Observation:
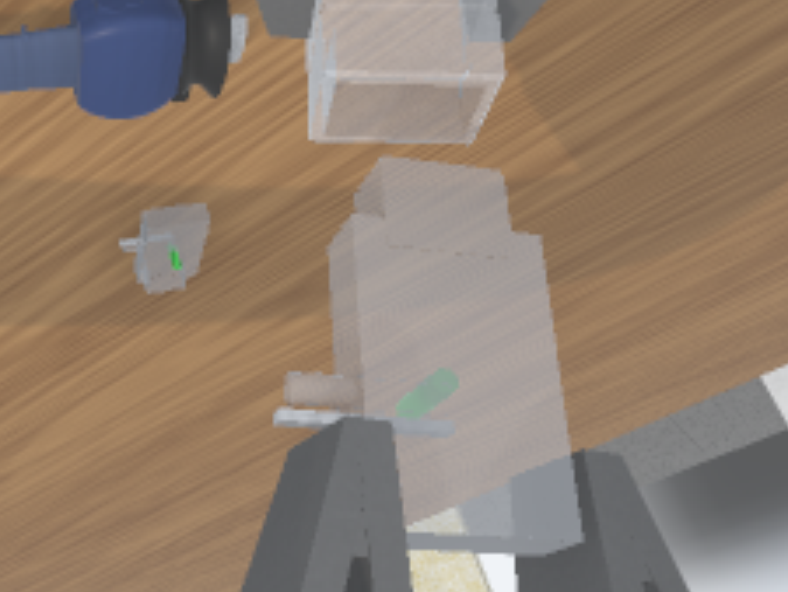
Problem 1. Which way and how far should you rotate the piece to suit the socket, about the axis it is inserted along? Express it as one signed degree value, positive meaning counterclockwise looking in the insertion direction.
+12°

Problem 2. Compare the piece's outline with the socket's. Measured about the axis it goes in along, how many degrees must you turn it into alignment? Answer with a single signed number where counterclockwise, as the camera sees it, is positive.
+12 degrees

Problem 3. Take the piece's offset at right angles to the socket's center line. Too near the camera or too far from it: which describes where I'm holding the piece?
Too far from it.

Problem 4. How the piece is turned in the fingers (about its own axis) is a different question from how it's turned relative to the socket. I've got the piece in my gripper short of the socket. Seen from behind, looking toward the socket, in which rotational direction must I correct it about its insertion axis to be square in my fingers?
Clockwise

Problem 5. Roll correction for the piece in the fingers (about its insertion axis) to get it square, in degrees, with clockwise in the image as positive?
10°

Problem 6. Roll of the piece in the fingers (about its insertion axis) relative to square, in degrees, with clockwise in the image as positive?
-10°

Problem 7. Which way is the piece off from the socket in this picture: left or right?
right

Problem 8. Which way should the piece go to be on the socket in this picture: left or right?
left

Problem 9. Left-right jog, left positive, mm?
1.9 mm
